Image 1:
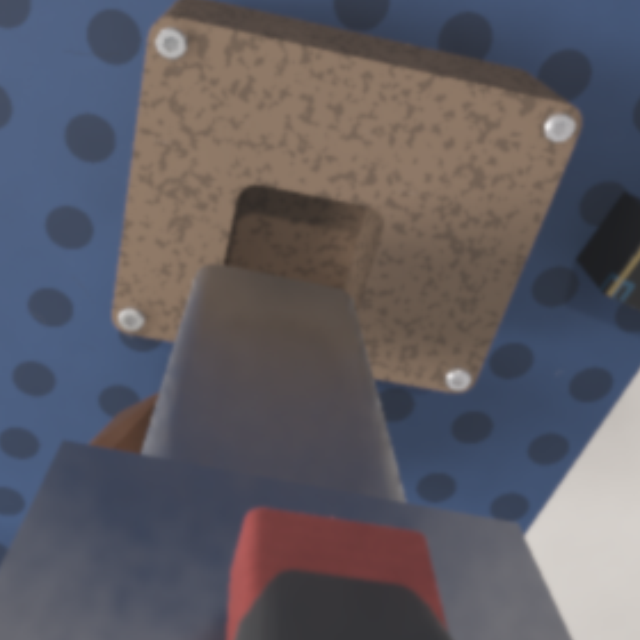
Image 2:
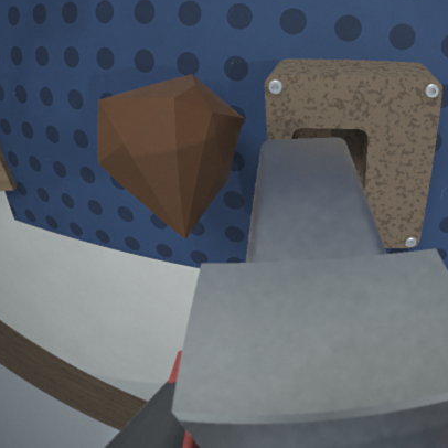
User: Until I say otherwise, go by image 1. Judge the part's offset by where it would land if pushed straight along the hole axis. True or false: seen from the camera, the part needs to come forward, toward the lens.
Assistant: True
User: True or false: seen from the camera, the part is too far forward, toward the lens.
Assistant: False
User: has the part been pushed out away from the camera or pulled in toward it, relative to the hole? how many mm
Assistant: pushed out away from the camera, 8.7 mm
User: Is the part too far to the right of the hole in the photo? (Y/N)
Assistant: N
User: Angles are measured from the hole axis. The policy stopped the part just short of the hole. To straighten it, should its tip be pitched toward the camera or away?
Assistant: Its tip should be pitched toward the camera.
